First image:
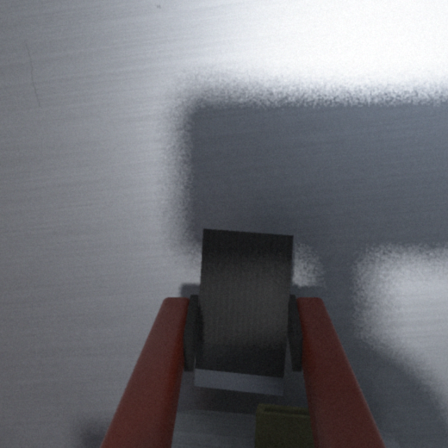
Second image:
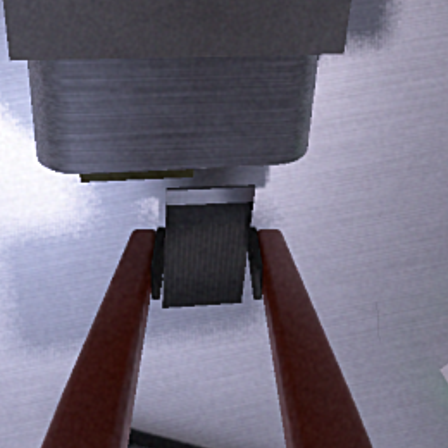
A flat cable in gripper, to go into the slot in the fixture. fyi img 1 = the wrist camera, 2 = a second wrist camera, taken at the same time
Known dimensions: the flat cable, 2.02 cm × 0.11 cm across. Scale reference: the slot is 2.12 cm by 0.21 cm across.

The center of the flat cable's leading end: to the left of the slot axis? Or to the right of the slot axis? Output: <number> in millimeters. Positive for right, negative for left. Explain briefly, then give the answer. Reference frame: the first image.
Tip at [238, 390], slot at [311, 413]
Gap along the axis ≈ 4.1 mm
Pushed straight in, it lands at [237, 407]
Its miss has a component of 73.8 px left
Scale that way ≈ 4.46 px/mm
Offset = 73.8 / 4.46 = 16.5 mm
=> -16.5

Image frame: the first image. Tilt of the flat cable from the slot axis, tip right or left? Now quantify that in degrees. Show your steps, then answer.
Tip at [238, 390]
30 mm back along its center line: [246, 258]
If it were straight, that would be at [243, 259]
The difference has a component of 2.9 px right
At about 4.52 px/mm, that's 2.9 / 4.52 = 0.6 mm
Its back end leans asin(0.6 / 30) = 1° that way, so its tip points left
=> left, 1 deg

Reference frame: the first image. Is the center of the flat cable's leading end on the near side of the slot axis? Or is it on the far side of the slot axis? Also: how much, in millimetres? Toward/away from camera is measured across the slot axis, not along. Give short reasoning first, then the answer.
The first image: tip at [238, 390], slot at [311, 413]
The second image: tip at [211, 187], slot at [136, 173]
Let g be the gap along the axis, d the offset away from the first image's camera, and s the offset to the right in the first image
s ≈ -16.6 mm
In the first image it looks 3.7 mm out along the axis: 0.92 g + 0.4 d + 0.02 s = 3.7
In the second image it looks 3.5 mm out along the axis: 0.86 g - 0.51 d - 0.02 s = 3.5
Solving: g = 4.1 mm, d = 0.7 mm
=> far side, 0.7 mm

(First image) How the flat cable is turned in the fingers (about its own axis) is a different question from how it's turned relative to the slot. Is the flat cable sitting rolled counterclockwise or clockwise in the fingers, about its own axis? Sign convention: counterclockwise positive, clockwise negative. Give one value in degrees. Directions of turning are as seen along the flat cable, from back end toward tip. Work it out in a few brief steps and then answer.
Across its tip, its midline runs from [194, 385] to [283, 395]
Square in the fingers, that would run from [193, 387] to [283, 392]
So it's rolled about 9° clockwise
=> -9

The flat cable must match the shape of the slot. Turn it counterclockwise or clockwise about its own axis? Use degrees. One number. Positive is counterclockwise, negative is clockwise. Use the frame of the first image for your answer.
0

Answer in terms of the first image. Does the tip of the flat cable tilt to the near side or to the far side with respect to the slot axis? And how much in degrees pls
near side, 3 deg
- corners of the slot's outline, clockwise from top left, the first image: [264, 406], [359, 415], [359, 419], [263, 410]
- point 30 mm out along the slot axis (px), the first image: [317, 282]
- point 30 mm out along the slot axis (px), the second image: [138, 281]
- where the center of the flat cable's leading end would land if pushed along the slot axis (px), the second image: [212, 171]

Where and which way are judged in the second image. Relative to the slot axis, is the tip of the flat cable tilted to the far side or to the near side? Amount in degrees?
near side, 3 deg

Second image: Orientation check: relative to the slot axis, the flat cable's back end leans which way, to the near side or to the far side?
far side

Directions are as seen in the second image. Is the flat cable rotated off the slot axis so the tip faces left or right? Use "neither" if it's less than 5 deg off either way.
neither
